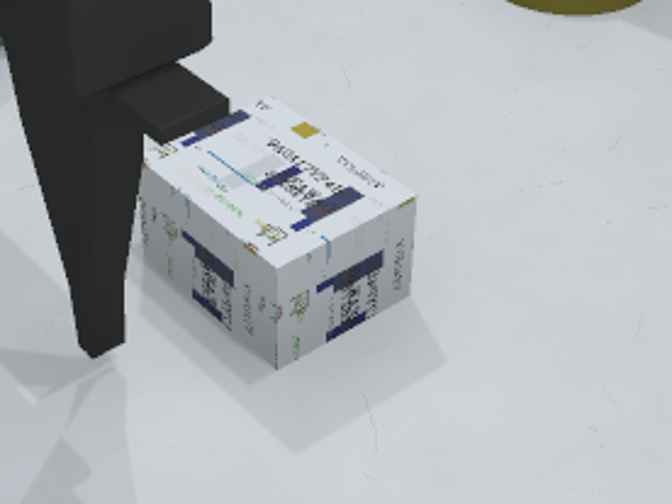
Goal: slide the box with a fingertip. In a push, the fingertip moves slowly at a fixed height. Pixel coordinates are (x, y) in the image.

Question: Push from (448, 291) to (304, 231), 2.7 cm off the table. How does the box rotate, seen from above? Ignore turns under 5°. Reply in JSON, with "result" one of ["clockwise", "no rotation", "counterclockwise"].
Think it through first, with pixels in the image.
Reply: In the image, it goes mostly left.
The center of mass is at (274, 226). Projected to the push's height, it's at (274, 218).
The push's line passes through the center of mass.
Pushing left, through the center of mass, slides it with almost no turn.
Answer: {"result": "no rotation"}
